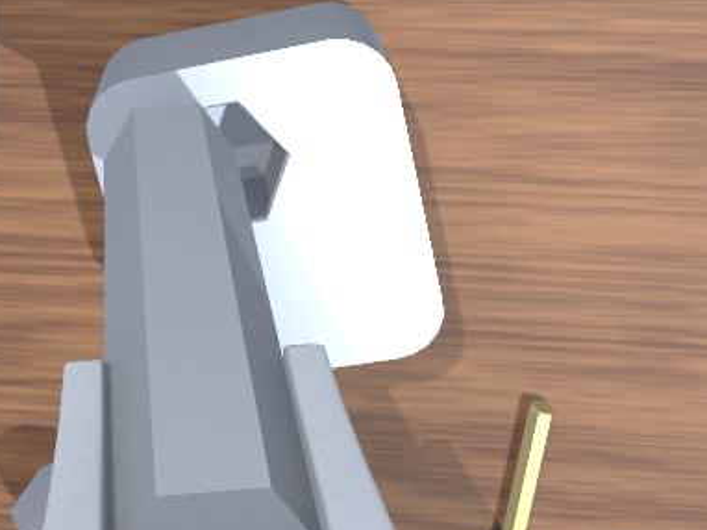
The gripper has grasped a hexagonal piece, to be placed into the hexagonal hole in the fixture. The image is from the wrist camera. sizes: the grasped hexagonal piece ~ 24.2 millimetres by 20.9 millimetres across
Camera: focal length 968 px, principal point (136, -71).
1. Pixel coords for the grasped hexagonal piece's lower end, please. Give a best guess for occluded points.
(169, 155)
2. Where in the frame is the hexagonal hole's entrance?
(215, 168)
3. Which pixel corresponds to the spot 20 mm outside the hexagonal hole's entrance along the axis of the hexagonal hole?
(212, 221)
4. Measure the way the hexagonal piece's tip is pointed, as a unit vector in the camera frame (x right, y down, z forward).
[-0.03, -0.34, 0.94]
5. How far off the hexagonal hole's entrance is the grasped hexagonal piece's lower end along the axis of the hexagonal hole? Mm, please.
8.7 mm
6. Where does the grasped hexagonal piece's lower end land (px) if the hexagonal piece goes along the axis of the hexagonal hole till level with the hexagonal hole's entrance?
(172, 134)
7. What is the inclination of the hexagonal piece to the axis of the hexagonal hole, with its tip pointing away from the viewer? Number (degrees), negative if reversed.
-6
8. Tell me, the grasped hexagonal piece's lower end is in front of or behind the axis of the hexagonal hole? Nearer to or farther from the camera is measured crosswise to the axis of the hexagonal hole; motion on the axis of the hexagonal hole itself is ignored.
In front
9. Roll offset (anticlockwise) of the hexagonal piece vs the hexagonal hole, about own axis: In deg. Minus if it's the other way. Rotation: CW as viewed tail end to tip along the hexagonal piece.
-11
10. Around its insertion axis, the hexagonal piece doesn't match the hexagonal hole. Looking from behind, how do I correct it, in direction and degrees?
Counter-clockwise by 11°
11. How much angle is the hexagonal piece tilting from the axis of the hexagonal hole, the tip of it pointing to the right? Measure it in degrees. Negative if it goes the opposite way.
-8
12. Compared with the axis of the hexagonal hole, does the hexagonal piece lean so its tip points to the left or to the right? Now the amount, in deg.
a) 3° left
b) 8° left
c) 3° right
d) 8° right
b
